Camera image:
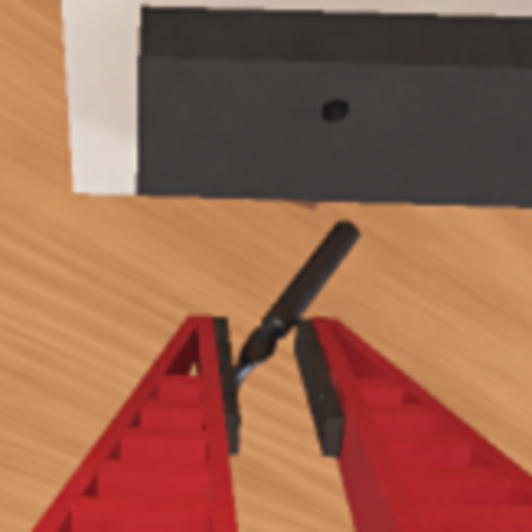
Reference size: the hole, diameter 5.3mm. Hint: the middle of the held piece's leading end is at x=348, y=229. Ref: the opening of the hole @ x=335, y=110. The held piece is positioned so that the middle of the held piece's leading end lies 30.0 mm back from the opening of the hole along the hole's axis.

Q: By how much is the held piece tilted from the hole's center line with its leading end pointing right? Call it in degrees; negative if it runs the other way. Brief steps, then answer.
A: Leading end at x=348, y=229
30 mm back along its center line: x=255, y=352
If it were straight, that would be at x=372, y=377
The difference has a component of 111.4 px left
At about 6.9 px/mm, that's 111.4 / 6.9 = 16.1 mm
Its tail end leans asin(16.1 / 30) = 32° that way, so its leading end points right
Answer: 32
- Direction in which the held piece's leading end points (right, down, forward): [0.58, -0.67, 0.46]
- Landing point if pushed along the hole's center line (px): x=330, y=114
